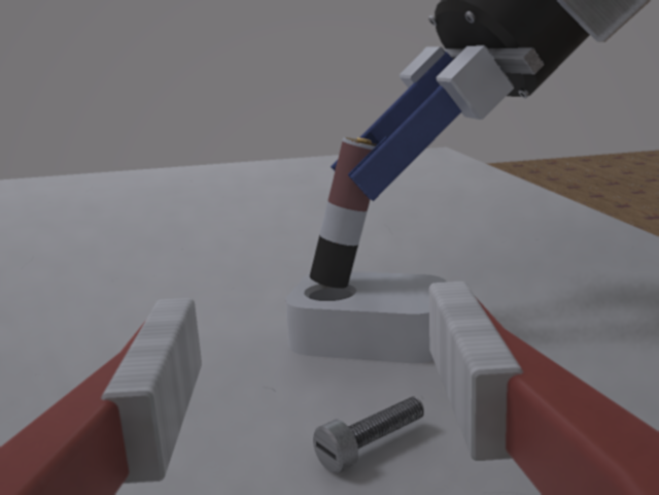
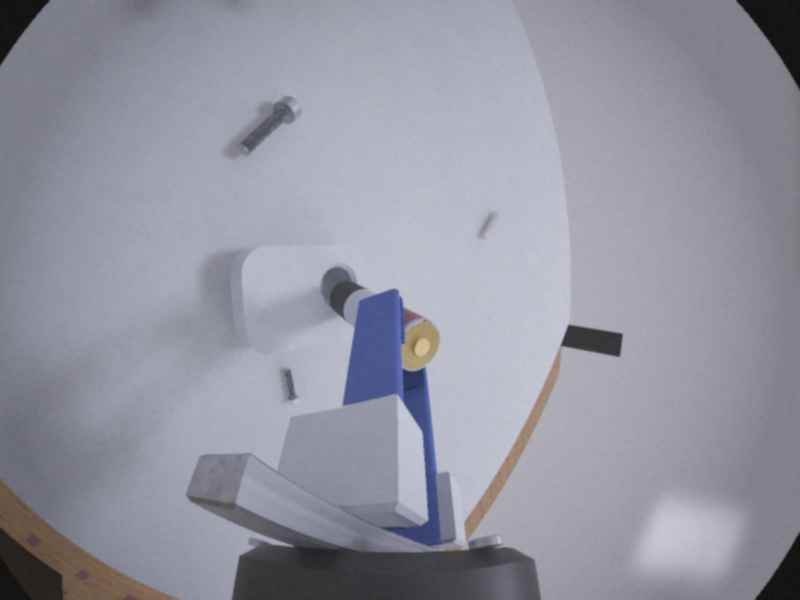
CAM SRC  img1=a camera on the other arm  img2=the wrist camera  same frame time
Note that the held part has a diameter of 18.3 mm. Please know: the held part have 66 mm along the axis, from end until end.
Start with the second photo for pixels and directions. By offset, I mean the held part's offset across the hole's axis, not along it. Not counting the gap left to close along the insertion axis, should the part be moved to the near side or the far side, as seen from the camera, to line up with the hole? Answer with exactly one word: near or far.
near
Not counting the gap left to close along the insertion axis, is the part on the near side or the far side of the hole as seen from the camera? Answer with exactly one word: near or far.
far
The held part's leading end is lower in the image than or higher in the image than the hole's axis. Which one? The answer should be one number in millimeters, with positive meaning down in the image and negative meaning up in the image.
6
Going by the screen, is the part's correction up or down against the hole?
The correction is up on the screen.
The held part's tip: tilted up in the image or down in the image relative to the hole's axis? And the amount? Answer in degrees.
up, 10°
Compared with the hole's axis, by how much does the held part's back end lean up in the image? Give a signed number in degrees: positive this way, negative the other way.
-10
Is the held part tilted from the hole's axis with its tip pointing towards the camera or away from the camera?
away
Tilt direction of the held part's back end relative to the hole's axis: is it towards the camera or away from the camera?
towards
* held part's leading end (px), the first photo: (328, 281)
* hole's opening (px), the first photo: (330, 291)
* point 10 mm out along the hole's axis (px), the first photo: (329, 270)
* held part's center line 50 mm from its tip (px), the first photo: (355, 175)
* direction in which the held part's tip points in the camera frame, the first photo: [-0.24, 0.94, 0.23]
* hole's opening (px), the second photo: (339, 285)
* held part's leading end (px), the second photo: (345, 297)
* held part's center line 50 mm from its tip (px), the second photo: (396, 331)
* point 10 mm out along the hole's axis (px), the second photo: (351, 287)
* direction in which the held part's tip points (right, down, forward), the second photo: [-0.51, -0.28, 0.82]
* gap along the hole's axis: 3 mm
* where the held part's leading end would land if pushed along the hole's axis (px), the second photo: (343, 297)
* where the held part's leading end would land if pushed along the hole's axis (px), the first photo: (328, 286)
